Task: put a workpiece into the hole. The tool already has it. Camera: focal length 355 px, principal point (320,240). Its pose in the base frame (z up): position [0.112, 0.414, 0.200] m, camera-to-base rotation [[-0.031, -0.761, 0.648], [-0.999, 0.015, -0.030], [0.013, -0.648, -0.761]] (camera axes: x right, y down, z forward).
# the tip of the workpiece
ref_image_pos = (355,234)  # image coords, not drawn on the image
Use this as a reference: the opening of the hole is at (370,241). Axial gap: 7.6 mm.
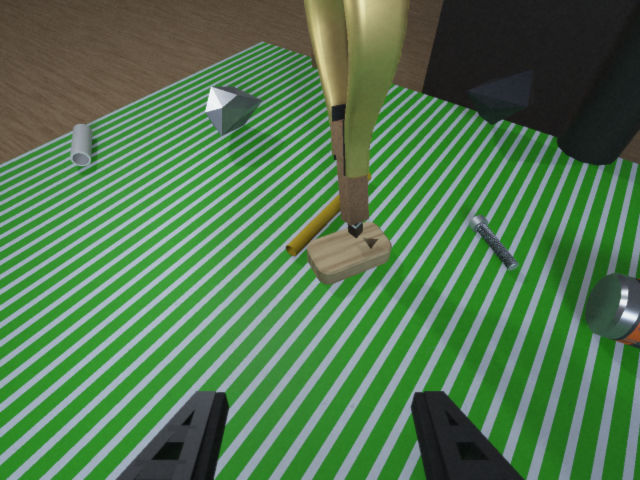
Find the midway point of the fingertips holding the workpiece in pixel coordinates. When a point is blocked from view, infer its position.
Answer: (349,165)

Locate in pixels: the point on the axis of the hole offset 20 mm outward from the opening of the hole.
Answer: (374,221)

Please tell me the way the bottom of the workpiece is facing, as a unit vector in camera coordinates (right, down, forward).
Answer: [0.10, 0.84, 0.53]

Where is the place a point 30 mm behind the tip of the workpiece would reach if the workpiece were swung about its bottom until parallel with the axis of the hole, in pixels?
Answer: (360,201)

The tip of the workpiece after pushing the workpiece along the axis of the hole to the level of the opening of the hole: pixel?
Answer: (354,241)

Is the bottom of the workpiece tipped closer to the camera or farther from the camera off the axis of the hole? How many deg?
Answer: closer, 16 degrees

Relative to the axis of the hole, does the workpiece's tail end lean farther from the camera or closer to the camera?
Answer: farther

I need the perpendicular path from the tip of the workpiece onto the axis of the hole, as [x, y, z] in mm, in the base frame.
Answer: [-0.3, -10.9, 0.0]

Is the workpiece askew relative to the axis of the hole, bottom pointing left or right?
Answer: right

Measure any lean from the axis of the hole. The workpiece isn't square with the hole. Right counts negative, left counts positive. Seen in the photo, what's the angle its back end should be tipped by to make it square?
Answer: -10°

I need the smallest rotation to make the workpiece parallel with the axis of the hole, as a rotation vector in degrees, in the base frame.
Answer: [6, -17, 0]

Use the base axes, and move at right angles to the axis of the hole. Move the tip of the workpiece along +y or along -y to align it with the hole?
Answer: -y

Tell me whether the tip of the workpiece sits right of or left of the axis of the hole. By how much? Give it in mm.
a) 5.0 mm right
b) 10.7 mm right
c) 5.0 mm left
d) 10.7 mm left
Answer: d

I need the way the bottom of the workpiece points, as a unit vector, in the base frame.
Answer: [-0.30, -0.11, -0.95]

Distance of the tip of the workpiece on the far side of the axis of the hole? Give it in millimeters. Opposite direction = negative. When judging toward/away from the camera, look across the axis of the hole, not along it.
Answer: -2.2
